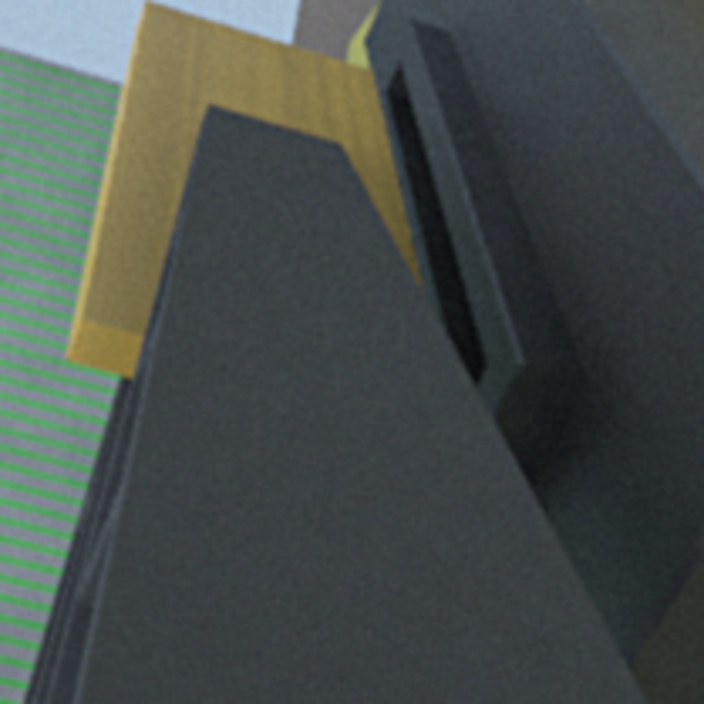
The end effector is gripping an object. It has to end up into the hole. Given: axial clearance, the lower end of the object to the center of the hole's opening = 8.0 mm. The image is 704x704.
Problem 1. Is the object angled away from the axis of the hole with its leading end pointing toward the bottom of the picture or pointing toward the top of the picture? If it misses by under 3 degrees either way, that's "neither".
neither
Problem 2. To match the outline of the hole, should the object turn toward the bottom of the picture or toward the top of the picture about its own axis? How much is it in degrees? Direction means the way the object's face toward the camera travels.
0 degrees
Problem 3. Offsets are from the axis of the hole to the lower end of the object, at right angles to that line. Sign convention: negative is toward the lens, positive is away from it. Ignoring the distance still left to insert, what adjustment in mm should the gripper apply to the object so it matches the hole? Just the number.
14.7
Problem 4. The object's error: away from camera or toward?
Toward the camera.
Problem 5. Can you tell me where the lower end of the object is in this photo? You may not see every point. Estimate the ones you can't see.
(396, 219)
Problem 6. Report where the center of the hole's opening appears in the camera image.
(425, 197)
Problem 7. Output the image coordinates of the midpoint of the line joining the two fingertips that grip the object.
(258, 164)
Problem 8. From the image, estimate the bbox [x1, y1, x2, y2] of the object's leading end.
[360, 70, 454, 459]
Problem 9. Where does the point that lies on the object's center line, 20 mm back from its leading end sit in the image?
(241, 173)
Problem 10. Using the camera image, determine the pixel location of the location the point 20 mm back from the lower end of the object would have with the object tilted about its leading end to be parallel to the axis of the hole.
(241, 173)
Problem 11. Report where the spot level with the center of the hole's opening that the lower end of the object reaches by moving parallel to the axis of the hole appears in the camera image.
(457, 237)
